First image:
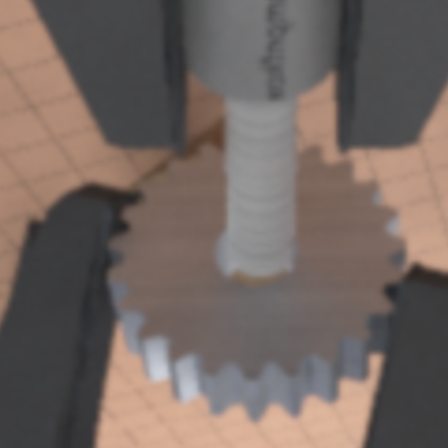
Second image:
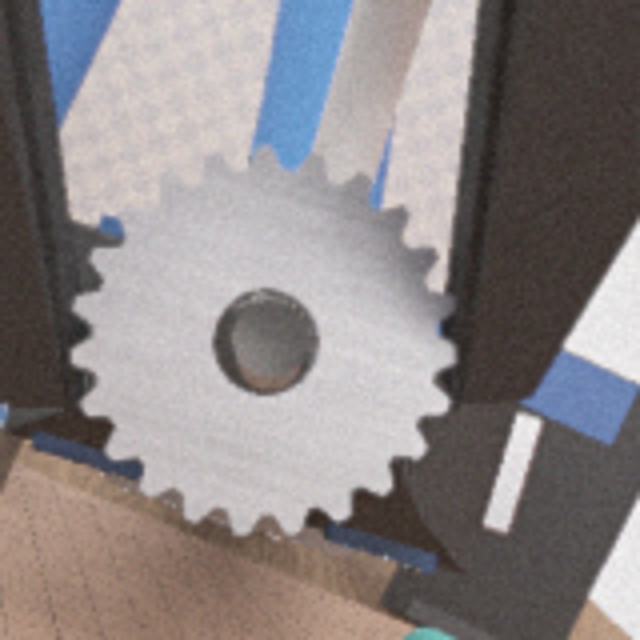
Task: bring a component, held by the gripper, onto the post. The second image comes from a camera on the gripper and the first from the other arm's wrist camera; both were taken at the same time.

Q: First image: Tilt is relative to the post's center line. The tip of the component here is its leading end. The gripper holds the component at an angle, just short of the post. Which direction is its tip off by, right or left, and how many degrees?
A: Left, 3 degrees
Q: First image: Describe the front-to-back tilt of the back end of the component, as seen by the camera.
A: Leaning away from the camera
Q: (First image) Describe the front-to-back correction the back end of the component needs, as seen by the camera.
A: Leaning toward the camera
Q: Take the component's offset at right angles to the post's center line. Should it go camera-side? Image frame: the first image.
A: Yes.
